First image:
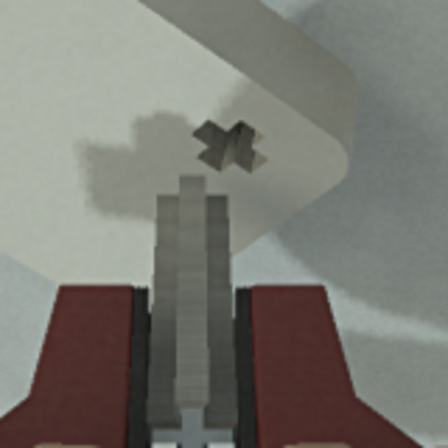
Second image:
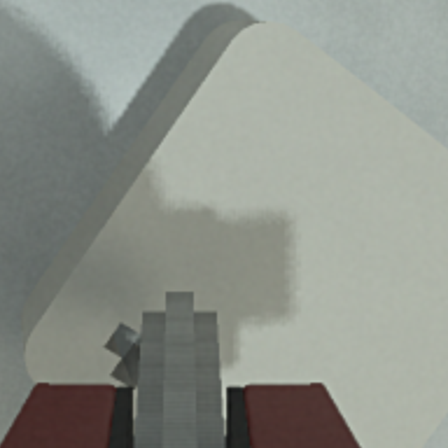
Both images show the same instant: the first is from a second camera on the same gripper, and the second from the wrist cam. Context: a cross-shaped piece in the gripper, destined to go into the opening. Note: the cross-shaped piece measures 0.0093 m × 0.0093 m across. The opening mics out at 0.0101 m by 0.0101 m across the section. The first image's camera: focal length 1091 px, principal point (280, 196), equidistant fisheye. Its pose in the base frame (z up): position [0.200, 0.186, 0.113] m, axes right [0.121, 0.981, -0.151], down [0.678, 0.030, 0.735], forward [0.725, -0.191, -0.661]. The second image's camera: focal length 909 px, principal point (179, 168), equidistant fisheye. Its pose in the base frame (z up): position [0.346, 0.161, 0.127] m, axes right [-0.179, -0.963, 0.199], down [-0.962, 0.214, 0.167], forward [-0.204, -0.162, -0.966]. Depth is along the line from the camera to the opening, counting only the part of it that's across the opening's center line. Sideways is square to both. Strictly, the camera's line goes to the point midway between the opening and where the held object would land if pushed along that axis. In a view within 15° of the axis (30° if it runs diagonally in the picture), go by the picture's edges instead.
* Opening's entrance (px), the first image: (229, 147)
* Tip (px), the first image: (192, 202)
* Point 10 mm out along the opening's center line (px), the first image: (215, 203)
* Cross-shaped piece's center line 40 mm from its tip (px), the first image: (192, 419)
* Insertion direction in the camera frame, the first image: [0.15, -0.73, 0.66]
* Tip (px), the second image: (179, 319)
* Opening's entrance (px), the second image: (143, 353)
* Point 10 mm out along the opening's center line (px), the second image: (156, 382)
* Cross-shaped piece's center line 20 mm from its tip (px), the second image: (179, 420)
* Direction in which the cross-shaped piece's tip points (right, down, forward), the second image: [0.00, -0.41, 0.91]
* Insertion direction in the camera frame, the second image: [-0.20, -0.17, 0.97]
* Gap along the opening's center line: 5 mm
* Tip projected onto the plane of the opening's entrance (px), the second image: (172, 307)
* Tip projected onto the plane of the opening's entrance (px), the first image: (200, 174)
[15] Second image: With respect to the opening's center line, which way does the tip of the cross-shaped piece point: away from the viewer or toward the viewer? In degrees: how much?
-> Toward, 8.3°
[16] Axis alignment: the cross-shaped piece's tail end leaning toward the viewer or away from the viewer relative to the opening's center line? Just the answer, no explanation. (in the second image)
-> Away
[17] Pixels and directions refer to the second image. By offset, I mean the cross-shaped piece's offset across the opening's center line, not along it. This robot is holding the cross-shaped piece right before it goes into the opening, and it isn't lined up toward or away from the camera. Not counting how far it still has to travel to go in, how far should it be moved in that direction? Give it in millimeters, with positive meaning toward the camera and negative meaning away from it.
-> -4 mm
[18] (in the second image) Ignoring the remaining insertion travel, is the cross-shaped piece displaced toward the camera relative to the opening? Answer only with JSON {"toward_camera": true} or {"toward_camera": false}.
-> {"toward_camera": true}
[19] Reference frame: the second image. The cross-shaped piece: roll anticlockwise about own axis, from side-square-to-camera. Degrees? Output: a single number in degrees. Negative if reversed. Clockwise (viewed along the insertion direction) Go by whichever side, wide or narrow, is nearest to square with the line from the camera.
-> 0.0
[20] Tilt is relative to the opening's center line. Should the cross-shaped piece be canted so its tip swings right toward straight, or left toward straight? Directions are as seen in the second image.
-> Left
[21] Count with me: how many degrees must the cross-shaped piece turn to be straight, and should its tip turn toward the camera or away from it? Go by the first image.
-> 16.1 degrees, toward the camera.
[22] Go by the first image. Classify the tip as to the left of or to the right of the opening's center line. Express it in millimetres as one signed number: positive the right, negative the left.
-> -3
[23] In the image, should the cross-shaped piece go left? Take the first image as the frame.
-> No
